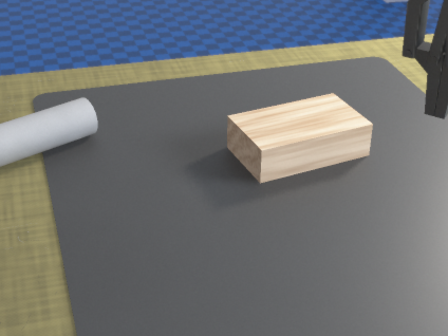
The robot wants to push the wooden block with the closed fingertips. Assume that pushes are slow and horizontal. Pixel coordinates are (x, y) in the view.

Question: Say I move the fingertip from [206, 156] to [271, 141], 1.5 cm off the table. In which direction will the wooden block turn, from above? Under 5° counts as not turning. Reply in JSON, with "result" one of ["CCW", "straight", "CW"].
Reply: {"result": "straight"}
